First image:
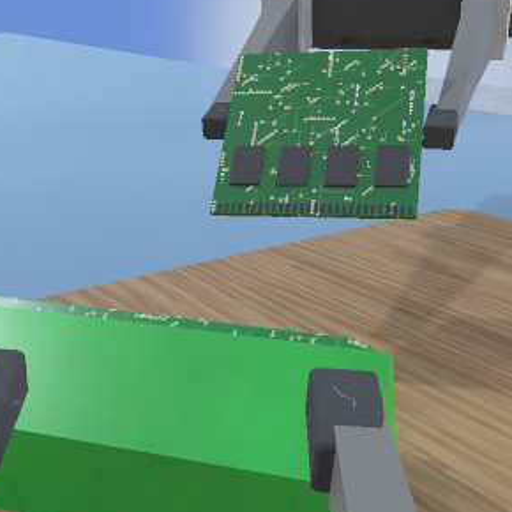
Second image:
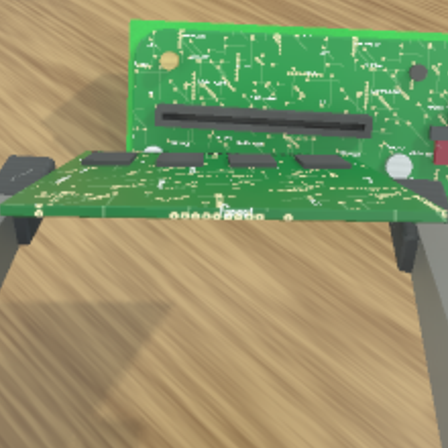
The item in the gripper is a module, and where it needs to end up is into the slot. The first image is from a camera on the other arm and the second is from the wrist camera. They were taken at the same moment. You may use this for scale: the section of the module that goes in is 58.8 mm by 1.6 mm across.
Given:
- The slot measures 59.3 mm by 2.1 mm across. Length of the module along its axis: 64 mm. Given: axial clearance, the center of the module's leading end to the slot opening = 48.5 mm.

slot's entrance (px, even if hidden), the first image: (236, 350)
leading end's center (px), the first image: (310, 216)
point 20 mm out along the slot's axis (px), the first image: (254, 288)
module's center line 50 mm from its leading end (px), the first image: (327, 85)
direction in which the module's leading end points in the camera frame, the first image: [-0.19, 0.87, -0.45]
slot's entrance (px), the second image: (262, 121)
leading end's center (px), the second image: (216, 156)
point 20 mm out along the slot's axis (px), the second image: (261, 130)
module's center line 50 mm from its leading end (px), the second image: (220, 195)
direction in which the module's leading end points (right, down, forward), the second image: [0.01, -0.11, 0.99]
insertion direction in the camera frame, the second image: [0.10, -0.16, 0.98]
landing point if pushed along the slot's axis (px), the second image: (229, 128)
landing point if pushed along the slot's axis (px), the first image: (272, 359)
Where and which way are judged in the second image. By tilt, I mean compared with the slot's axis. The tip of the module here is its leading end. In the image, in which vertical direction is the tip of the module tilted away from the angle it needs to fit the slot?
Down
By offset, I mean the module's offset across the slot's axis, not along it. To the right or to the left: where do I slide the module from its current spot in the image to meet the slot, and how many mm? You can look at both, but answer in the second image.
To the right, 9.4 mm
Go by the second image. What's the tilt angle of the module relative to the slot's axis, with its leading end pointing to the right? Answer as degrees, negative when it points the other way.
-5
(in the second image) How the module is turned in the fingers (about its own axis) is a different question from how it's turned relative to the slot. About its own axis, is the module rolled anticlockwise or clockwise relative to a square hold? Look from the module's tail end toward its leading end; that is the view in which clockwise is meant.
anticlockwise
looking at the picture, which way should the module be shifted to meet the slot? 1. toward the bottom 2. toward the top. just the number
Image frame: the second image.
2
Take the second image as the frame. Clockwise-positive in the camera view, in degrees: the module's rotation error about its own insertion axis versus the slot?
-2°
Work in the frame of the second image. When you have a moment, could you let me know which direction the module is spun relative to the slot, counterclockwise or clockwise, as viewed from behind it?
Counterclockwise
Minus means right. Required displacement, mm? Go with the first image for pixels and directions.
9.7 mm
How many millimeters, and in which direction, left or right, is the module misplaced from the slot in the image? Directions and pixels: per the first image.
9.7 mm, right
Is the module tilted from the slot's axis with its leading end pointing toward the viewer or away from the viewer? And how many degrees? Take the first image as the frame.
away, 2°
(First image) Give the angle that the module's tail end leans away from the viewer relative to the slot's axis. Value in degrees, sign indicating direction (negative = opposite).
-2
